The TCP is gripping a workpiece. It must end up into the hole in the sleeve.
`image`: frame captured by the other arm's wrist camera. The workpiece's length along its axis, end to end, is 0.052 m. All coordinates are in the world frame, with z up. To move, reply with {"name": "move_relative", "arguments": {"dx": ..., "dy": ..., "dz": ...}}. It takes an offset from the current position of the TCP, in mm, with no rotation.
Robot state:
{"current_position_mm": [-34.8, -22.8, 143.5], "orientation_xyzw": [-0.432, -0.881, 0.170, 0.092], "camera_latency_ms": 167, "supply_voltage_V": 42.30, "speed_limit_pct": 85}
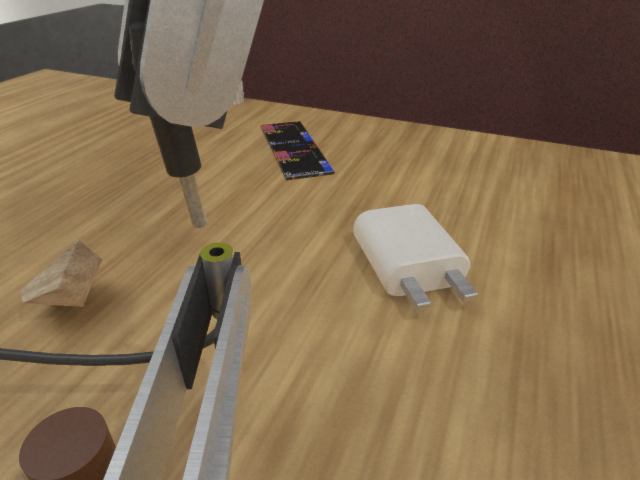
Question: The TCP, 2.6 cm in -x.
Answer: {"name": "move_relative", "arguments": {"dx": -26.0, "dy": 0.0, "dz": 0.0}}

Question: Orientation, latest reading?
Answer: [-0.432, -0.881, 0.170, 0.092]
